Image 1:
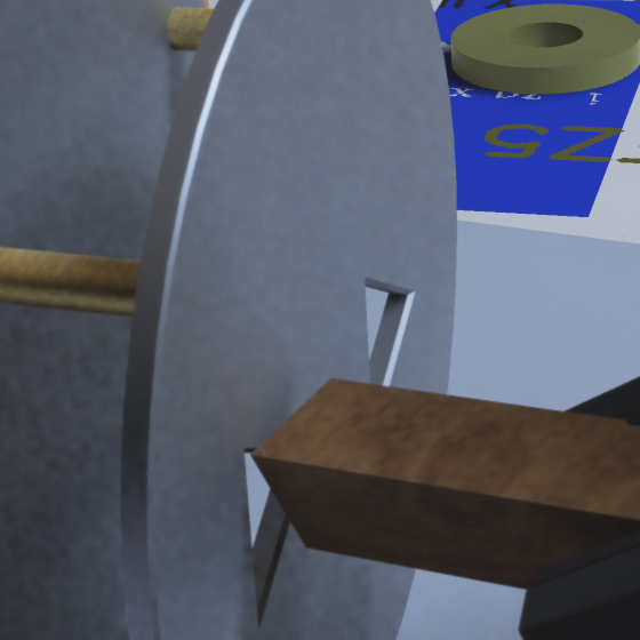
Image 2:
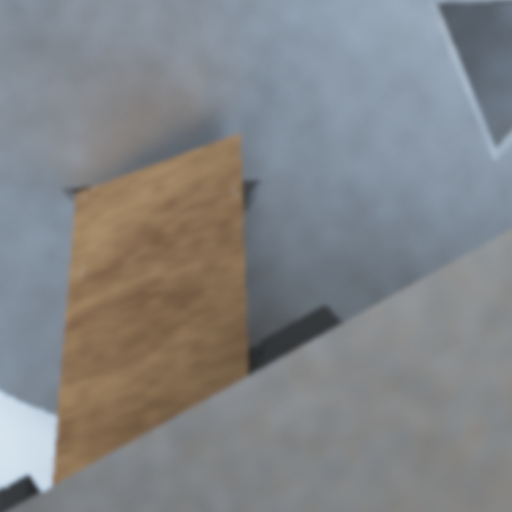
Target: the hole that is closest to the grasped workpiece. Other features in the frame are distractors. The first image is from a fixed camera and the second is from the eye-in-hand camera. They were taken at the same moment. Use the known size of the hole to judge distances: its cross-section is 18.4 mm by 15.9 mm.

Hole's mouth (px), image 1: (272, 509)
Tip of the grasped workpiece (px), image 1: (296, 460)
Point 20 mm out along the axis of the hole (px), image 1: (475, 538)
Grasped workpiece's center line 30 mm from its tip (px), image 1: (593, 509)
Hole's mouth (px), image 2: (164, 231)
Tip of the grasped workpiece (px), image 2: (178, 201)
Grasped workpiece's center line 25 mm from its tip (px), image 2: (175, 396)
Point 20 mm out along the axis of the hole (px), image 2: (194, 376)
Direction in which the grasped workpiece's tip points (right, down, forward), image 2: [0.03, -0.77, 0.64]
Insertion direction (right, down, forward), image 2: [-0.12, -0.75, 0.65]
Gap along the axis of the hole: 2 mm
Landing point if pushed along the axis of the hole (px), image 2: (176, 190)
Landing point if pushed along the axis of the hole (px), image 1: (281, 458)
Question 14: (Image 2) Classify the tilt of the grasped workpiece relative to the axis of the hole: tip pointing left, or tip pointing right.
Right
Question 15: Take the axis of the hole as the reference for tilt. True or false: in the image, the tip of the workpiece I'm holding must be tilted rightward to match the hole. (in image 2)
False
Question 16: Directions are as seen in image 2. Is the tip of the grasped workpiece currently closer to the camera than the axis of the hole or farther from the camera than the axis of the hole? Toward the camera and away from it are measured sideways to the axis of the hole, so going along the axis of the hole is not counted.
Closer
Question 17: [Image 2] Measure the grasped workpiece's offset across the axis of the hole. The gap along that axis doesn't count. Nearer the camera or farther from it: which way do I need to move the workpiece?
Farther from it.
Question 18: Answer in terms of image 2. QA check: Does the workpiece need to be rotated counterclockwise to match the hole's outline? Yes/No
No
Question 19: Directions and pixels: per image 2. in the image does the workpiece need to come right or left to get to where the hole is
left
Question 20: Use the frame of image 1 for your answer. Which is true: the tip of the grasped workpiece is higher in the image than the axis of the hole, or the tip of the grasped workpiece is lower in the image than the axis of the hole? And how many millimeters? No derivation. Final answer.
Higher, 5 mm
